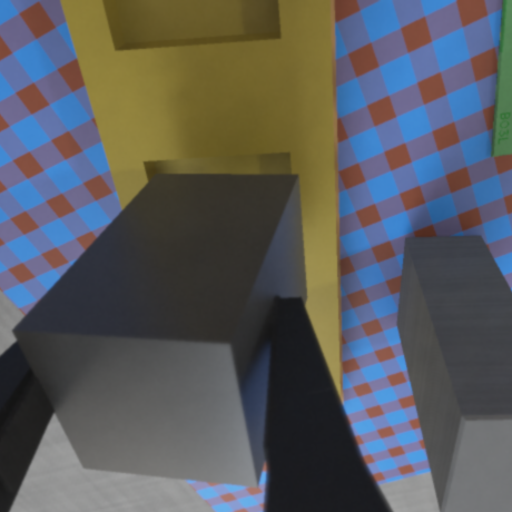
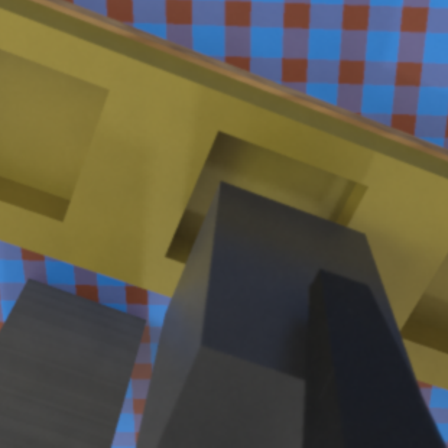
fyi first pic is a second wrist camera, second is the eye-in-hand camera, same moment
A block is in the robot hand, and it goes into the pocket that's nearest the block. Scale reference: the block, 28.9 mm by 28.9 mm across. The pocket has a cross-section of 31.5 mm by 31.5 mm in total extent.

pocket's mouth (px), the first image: (227, 223)
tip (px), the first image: (236, 238)
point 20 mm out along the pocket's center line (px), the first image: (215, 270)
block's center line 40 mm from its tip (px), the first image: (168, 371)
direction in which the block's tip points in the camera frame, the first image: [0.17, -0.61, 0.77]
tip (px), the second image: (264, 274)
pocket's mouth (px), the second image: (264, 222)
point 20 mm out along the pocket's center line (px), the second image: (259, 288)
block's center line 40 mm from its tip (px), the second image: (269, 430)
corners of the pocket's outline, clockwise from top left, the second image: (218, 130), (368, 186), (305, 305), (164, 257)
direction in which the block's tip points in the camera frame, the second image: [-0.05, -0.22, 0.97]
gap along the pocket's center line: 11.0 mm
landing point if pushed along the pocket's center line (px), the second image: (266, 239)
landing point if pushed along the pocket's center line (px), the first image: (240, 215)

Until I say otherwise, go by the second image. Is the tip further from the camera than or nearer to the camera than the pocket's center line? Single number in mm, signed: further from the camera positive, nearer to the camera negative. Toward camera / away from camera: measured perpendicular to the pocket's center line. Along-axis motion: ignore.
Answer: 3.9

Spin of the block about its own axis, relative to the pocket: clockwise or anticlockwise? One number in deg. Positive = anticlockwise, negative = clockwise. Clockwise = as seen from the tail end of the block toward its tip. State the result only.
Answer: 0.0

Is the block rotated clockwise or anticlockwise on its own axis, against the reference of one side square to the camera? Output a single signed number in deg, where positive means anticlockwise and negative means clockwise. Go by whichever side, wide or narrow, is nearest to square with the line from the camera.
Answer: -23.8

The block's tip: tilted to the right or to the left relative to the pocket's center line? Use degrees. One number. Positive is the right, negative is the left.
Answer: -2.5

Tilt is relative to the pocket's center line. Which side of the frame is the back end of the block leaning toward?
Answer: Right

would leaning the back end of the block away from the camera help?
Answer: yes
